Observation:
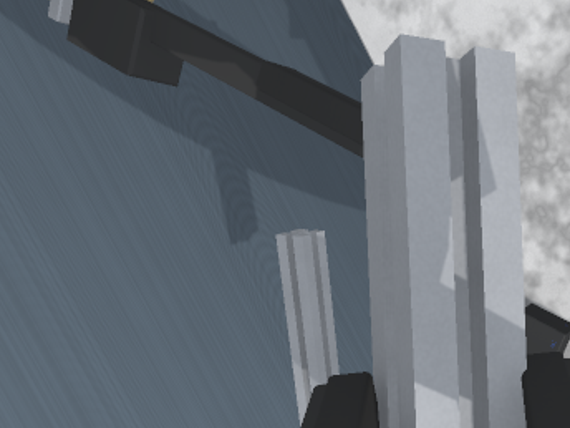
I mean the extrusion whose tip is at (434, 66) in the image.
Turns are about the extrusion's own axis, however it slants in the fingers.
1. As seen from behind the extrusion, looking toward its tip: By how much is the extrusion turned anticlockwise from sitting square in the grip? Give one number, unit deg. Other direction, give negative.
-27.6

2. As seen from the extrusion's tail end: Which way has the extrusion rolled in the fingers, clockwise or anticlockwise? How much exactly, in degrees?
clockwise, 27.6°

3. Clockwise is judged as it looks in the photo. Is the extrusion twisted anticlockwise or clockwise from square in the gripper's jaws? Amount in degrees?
clockwise, 27.6°

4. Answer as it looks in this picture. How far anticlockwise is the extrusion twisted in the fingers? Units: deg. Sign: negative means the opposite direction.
-27.6
